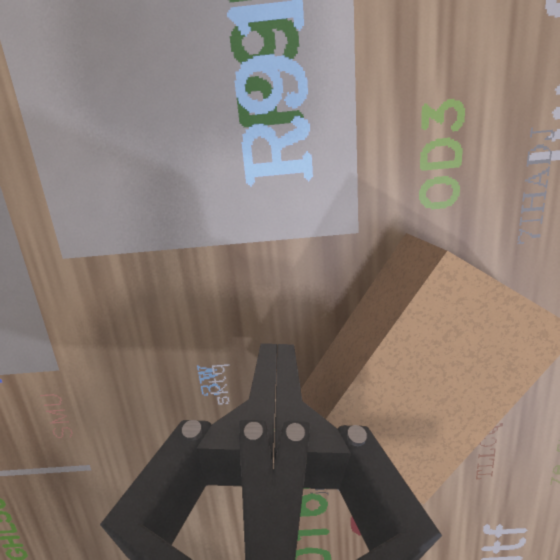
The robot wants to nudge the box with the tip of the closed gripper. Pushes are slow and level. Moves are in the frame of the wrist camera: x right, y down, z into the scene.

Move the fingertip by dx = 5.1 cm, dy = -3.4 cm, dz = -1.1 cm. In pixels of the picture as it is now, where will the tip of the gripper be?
(439, 265)

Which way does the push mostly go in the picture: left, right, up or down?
right

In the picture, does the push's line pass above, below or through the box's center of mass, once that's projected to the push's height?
Above it

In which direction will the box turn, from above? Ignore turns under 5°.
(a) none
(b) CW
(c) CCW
b
